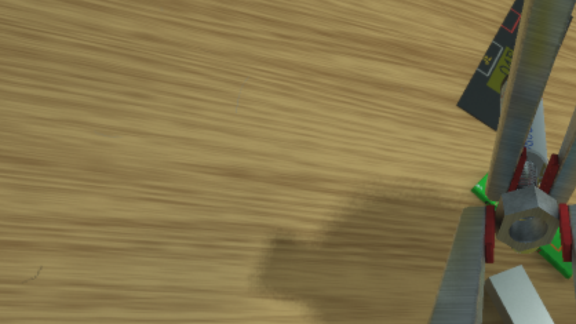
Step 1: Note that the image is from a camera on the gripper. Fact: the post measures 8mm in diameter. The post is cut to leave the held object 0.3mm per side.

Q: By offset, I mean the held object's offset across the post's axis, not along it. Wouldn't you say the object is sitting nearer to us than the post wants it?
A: Yes
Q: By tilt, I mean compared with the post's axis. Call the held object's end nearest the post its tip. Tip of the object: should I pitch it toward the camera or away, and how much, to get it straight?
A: Away, 9°
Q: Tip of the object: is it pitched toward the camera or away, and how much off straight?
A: Toward, 9°
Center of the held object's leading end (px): [524, 207]
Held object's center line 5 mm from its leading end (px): [527, 224]
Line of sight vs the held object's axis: 47°
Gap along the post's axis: 2 mm
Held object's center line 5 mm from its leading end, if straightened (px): [524, 221]
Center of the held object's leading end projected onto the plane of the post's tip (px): [524, 203]
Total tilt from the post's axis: 12°
